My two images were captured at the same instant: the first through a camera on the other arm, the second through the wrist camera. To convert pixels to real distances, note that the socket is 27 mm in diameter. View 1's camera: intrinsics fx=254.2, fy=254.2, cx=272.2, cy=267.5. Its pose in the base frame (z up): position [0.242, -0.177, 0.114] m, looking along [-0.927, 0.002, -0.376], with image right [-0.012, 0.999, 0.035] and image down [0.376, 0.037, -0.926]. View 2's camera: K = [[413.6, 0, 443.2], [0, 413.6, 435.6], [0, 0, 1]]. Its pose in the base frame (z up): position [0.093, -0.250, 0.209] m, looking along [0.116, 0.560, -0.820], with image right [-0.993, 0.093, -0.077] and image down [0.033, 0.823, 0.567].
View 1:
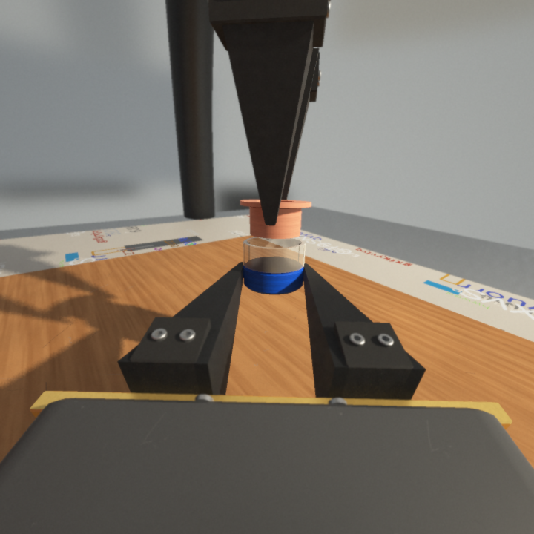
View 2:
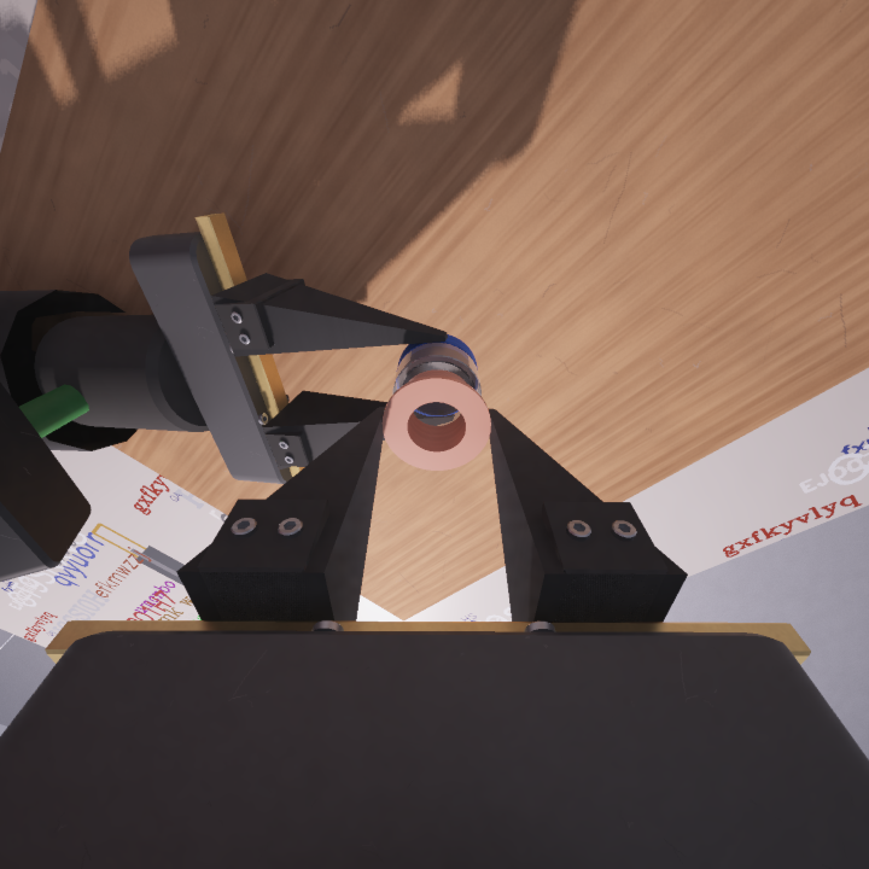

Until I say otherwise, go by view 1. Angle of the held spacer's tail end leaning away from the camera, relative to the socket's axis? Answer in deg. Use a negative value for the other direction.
-0.3

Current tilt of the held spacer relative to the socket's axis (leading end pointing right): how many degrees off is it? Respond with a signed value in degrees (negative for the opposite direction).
0.0
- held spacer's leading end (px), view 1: (274, 233)
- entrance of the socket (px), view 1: (274, 241)
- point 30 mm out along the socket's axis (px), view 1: (275, 181)
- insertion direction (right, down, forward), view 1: [-0.02, 0.96, 0.30]
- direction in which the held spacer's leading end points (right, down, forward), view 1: [-0.02, 0.95, 0.30]
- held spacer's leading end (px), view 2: (437, 403)
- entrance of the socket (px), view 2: (437, 397)
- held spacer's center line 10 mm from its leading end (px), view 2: (436, 417)
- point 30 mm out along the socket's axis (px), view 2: (436, 443)
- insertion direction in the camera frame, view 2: [-0.01, -0.55, 0.84]
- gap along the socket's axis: 0.41 cm
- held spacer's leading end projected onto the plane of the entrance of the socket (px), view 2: (437, 398)
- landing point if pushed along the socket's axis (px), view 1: (274, 241)

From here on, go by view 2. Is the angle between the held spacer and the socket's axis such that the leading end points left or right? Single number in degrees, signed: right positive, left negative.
0.3
